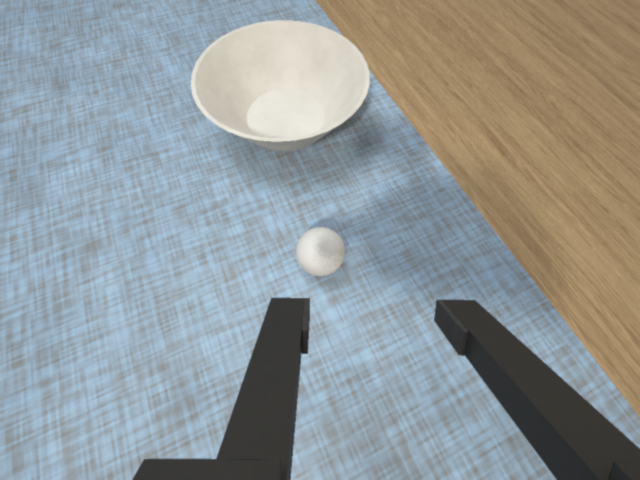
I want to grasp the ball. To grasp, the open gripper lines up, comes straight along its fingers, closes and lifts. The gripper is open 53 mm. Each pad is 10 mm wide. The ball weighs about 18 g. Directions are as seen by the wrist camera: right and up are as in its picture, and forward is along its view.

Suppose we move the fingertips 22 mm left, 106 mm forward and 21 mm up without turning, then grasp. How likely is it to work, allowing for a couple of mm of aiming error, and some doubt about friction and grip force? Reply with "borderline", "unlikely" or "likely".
borderline

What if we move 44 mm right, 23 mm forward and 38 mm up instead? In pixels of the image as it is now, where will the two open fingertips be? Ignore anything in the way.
(399, 222) and (505, 223)

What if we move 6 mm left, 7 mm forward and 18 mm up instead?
(295, 263) and (414, 265)
